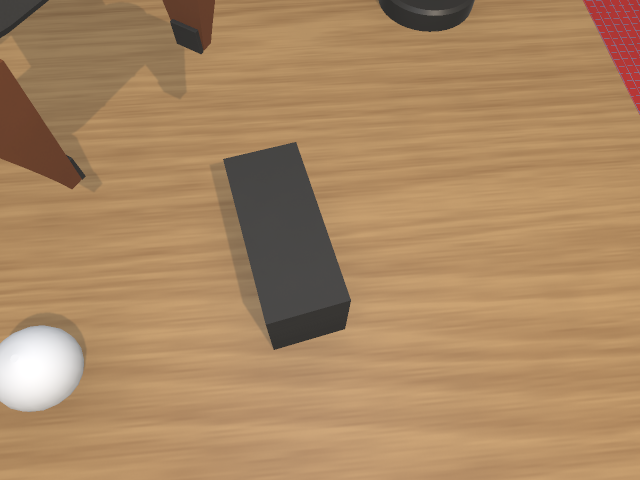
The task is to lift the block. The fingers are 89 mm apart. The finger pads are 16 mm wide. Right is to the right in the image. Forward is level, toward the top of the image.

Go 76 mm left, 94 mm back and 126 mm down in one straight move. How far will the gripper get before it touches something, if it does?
About 105 mm
